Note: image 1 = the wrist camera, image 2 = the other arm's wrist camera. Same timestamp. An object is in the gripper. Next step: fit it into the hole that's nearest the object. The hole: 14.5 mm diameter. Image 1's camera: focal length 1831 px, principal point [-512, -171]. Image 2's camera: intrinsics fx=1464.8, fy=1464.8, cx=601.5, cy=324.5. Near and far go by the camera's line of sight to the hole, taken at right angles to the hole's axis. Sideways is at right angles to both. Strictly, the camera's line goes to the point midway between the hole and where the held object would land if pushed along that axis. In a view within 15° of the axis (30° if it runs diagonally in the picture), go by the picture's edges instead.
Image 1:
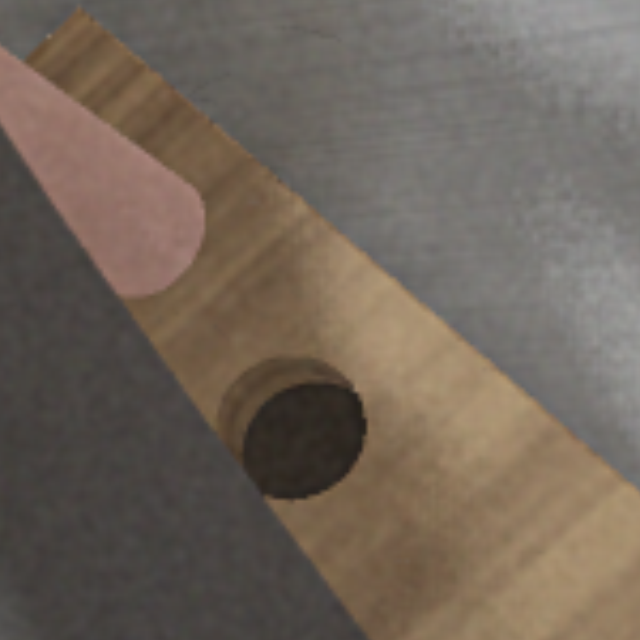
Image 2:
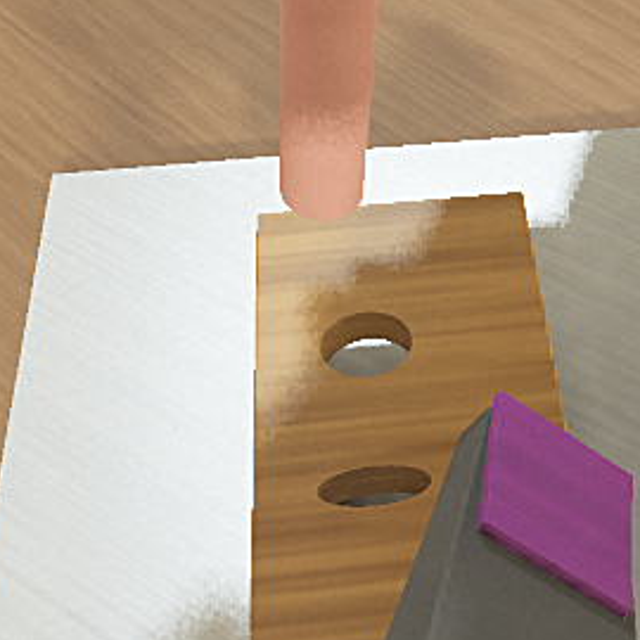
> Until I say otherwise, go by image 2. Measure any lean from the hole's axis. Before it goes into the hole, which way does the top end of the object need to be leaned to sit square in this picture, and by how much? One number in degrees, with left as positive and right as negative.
7°
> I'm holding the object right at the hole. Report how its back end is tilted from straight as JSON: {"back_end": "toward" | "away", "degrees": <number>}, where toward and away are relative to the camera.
{"back_end": "toward", "degrees": 9}
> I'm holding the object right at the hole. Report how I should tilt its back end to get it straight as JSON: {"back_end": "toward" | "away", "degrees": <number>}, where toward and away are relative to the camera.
{"back_end": "away", "degrees": 9}
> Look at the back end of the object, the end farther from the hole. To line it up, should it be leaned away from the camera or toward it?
Away
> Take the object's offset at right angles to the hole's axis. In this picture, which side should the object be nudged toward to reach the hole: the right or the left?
It should be nudged toward the right.
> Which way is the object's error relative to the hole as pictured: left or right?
Left
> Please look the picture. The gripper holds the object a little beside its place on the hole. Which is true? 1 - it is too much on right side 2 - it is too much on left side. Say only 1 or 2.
2
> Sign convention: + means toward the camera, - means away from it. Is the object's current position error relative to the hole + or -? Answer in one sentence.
The error is +.
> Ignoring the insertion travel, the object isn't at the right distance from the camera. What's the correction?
Move it farther from the camera.
